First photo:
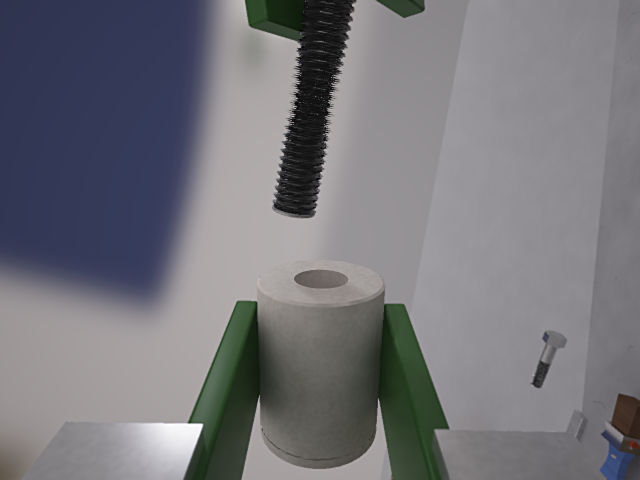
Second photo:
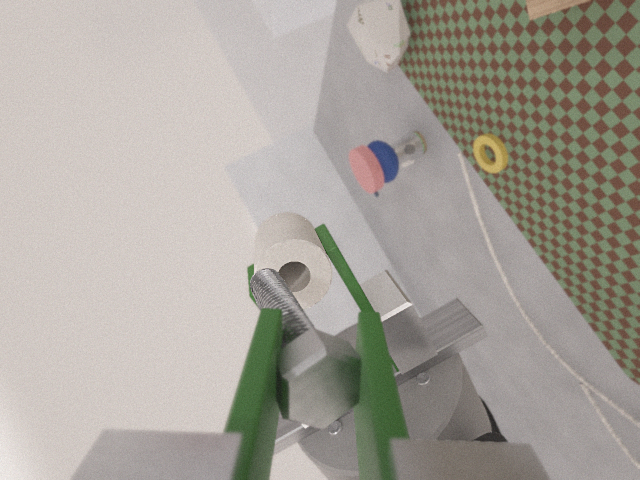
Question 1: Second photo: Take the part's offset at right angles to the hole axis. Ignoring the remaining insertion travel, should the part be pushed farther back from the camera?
Yes.
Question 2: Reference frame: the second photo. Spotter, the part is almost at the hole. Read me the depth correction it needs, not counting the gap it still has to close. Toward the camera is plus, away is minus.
-4.0 mm
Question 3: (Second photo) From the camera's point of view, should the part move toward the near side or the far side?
Toward the far side.
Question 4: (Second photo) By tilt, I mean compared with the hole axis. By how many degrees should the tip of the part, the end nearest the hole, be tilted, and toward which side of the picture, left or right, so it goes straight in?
11° to the right
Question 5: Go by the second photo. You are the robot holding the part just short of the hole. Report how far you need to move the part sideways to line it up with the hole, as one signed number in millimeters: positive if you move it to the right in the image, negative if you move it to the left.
+7.3 mm
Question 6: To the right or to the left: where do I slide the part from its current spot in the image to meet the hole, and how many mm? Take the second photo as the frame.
To the right, 7.3 mm
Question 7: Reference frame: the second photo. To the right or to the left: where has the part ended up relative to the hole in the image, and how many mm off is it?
To the left, 7.3 mm
